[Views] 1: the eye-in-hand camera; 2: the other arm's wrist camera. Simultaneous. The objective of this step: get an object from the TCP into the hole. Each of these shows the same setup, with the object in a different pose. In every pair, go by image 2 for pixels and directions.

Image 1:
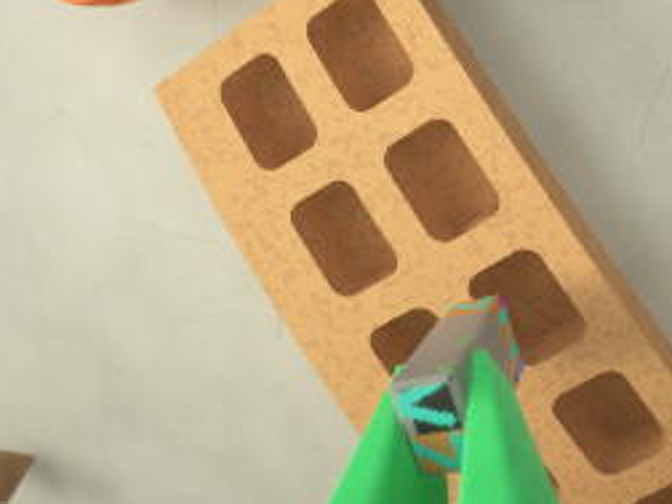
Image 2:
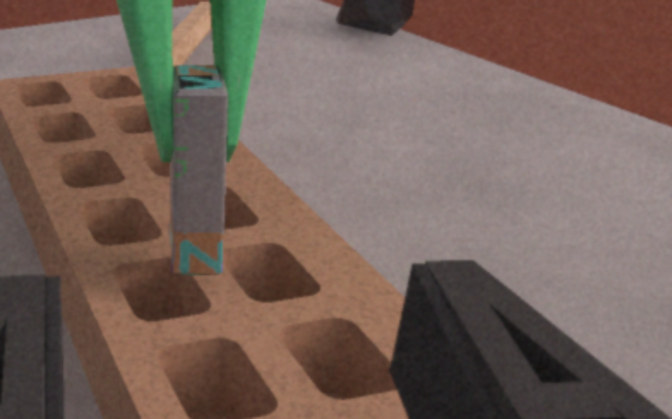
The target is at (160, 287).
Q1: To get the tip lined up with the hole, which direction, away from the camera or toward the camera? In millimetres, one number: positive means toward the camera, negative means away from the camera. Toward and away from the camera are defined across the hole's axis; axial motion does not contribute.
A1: 2.3

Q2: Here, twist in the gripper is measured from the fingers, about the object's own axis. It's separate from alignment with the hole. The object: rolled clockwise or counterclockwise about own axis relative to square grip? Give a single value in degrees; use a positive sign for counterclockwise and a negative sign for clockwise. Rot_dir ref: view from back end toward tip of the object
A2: 0

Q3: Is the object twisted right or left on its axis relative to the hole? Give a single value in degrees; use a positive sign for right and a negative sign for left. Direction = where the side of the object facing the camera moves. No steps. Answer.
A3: -17

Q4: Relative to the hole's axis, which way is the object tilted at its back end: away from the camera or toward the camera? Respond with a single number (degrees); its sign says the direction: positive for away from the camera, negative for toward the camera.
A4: 0

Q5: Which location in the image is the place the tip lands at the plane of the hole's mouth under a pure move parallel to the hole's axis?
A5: (194, 282)

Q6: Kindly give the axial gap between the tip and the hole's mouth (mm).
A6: 6.1

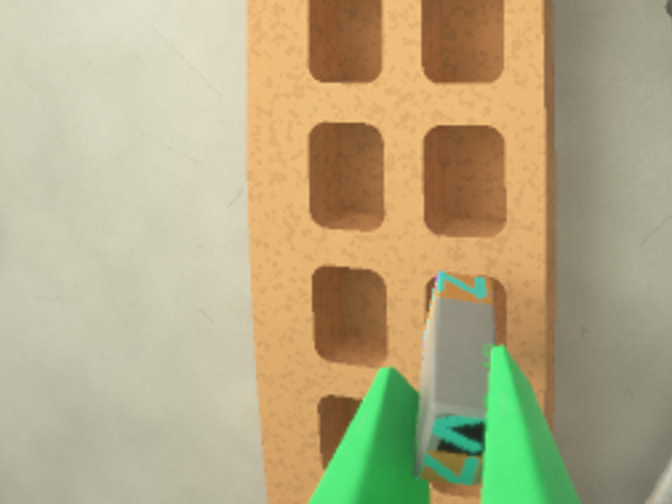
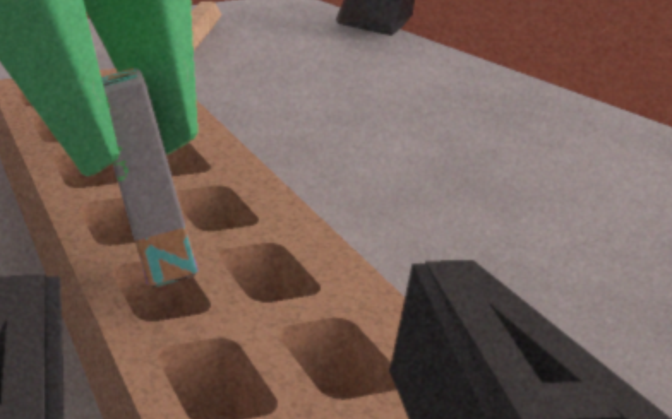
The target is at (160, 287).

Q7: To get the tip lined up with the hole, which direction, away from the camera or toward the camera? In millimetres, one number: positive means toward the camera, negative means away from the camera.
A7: -6.9

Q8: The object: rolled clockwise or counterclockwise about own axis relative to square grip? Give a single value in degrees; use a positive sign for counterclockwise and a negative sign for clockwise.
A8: -31

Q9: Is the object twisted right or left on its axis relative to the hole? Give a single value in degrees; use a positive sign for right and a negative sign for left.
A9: -13

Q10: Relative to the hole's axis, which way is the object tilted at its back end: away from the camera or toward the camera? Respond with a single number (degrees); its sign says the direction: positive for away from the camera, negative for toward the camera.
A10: 10

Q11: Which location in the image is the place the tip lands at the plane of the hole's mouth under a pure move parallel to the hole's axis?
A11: (170, 307)

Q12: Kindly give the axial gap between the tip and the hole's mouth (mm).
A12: 8.5

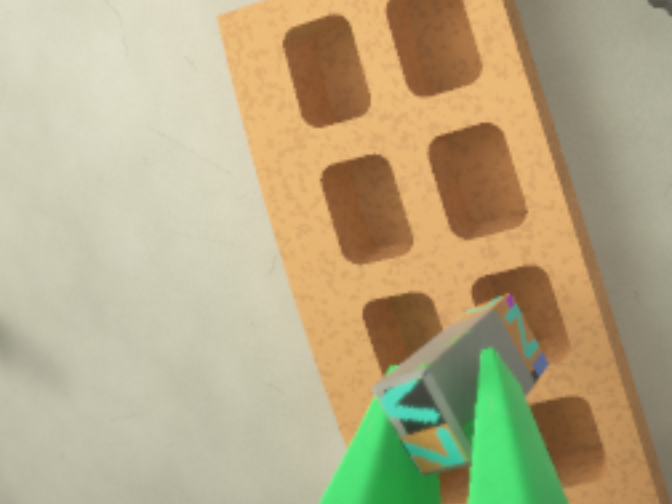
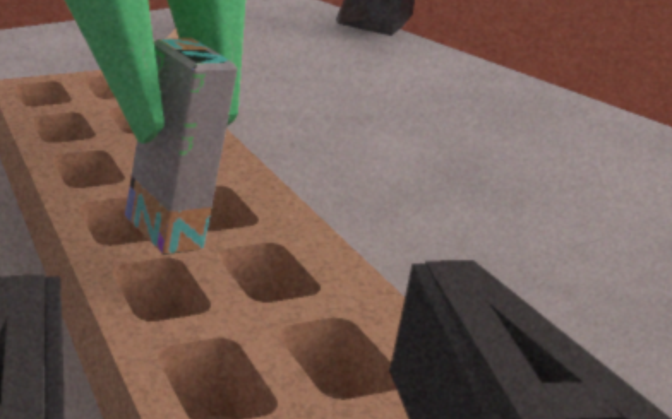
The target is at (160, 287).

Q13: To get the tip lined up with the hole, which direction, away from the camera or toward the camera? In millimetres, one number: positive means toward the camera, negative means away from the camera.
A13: -1.0

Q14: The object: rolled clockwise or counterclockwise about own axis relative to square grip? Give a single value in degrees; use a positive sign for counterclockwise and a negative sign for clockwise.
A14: 11

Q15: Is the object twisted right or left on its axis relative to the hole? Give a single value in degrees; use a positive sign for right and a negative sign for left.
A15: 11

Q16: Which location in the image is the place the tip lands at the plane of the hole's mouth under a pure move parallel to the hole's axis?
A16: (162, 290)

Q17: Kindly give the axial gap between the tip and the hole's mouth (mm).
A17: 12.7

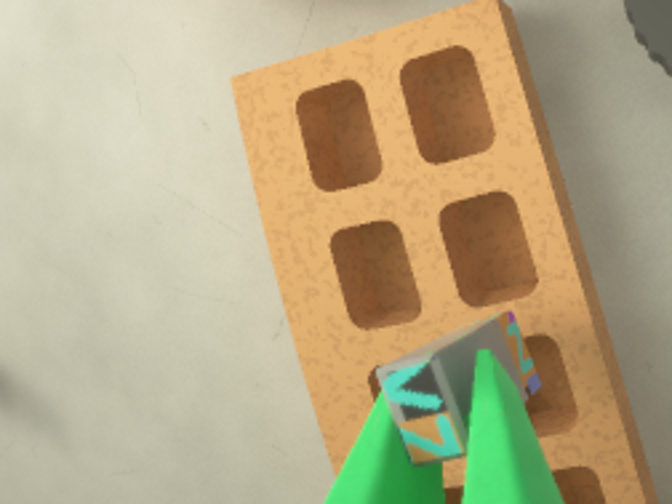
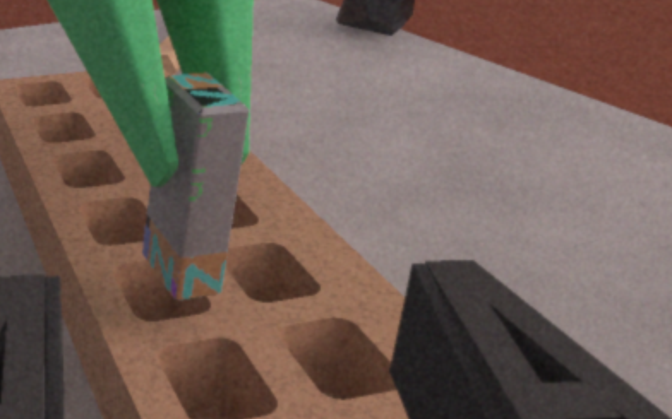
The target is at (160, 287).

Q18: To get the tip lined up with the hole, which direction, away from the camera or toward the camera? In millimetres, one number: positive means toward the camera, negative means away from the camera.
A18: -9.7

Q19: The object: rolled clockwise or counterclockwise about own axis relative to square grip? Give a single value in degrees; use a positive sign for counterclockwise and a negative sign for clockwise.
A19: 6

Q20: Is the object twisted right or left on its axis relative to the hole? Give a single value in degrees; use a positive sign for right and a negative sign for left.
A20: 6

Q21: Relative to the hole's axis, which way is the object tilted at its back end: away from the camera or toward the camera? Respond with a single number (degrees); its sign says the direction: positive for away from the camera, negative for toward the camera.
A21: -3

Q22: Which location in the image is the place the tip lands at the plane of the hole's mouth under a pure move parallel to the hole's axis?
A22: (179, 315)

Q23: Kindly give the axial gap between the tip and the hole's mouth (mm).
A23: 8.8

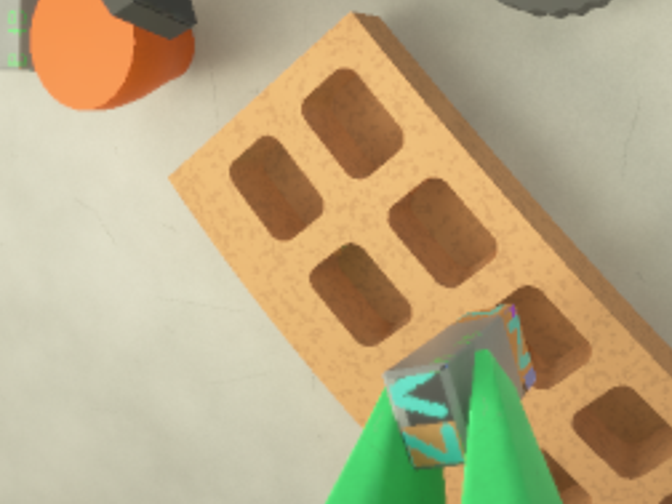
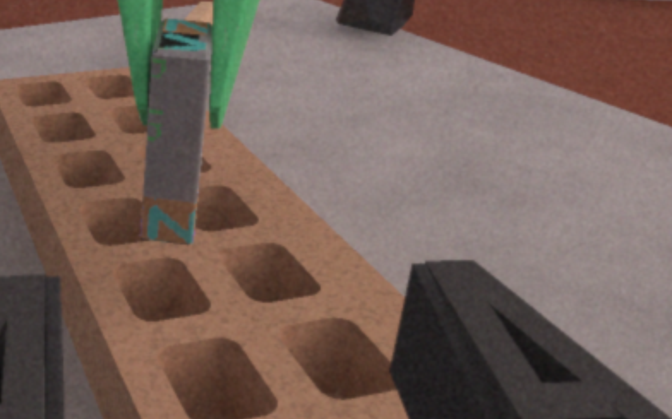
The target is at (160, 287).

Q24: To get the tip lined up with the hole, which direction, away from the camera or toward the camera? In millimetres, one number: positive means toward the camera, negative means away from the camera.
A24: -6.5

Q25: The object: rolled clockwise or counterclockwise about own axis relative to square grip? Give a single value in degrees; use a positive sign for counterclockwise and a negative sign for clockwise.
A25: 0

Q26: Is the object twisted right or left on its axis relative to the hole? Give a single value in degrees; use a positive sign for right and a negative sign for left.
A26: -24

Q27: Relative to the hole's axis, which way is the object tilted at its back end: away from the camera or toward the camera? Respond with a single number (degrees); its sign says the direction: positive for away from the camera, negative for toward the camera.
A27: -6

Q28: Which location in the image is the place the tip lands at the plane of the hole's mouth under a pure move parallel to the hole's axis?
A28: (168, 305)

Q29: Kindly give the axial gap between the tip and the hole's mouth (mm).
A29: 18.6

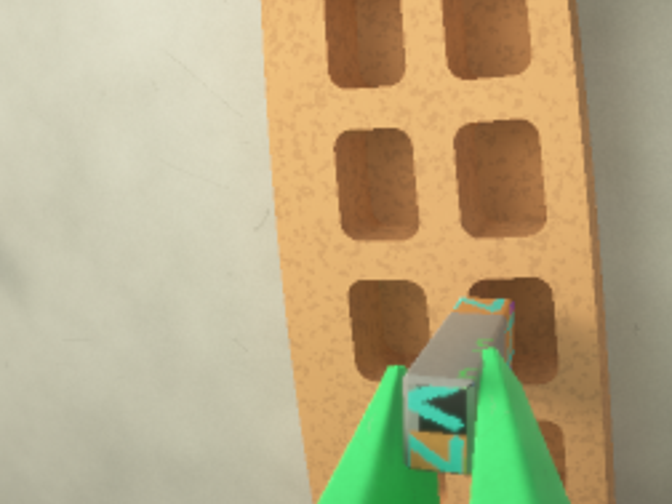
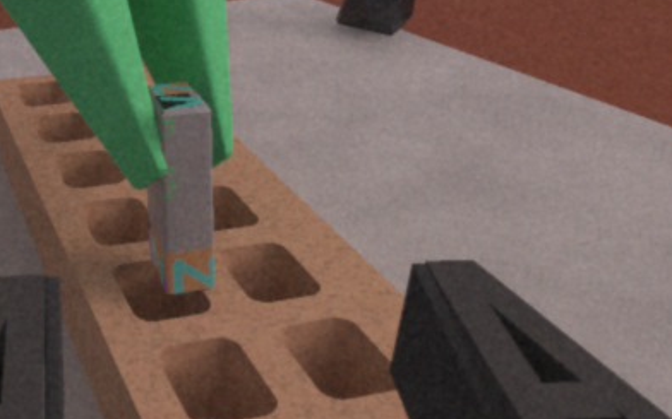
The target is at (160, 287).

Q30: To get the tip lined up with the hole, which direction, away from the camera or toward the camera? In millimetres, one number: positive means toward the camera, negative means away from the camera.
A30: 1.2

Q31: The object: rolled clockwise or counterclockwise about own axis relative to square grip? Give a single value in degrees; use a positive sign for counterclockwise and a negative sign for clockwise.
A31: -17

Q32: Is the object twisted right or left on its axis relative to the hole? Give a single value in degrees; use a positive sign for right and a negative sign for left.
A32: -5

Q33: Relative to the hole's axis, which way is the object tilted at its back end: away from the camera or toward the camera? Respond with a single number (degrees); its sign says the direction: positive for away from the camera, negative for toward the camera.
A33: 0

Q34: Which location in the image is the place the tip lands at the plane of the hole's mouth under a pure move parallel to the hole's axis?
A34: (181, 285)

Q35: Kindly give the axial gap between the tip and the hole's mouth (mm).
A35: 2.5
